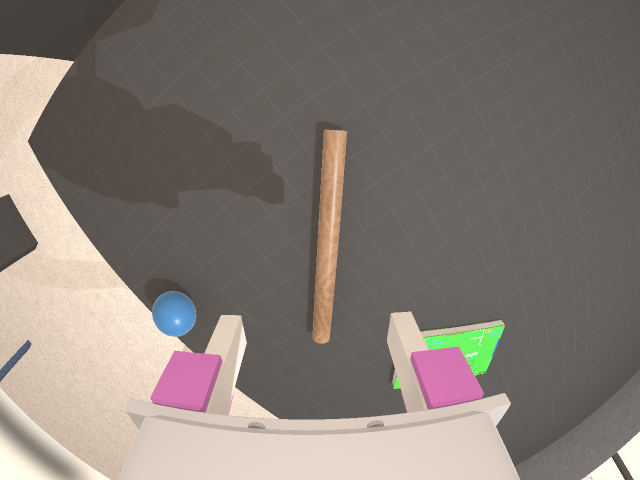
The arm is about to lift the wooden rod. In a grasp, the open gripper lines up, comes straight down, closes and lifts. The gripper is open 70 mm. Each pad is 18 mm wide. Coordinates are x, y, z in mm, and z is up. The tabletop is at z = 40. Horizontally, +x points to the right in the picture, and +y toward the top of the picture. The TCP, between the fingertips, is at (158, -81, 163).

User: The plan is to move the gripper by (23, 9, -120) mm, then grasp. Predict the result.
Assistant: It's held firmly, and lifts cleanly.

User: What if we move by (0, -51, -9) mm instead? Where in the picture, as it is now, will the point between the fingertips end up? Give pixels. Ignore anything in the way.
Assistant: (316, 383)

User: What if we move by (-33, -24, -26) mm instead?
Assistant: (261, 331)

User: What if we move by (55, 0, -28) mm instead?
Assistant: (411, 295)

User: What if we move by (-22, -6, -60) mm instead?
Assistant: (282, 278)
